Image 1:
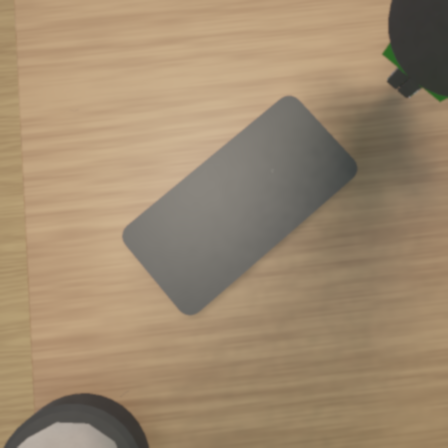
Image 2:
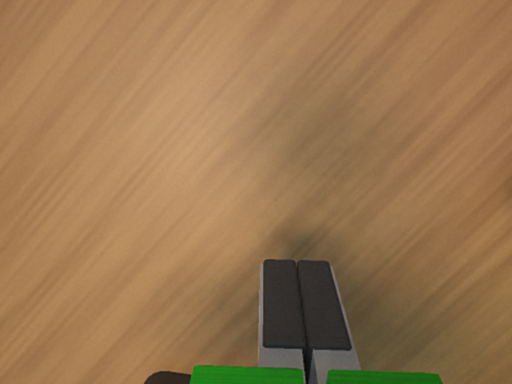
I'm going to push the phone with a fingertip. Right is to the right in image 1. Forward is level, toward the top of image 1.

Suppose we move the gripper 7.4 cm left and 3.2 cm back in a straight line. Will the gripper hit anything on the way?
No
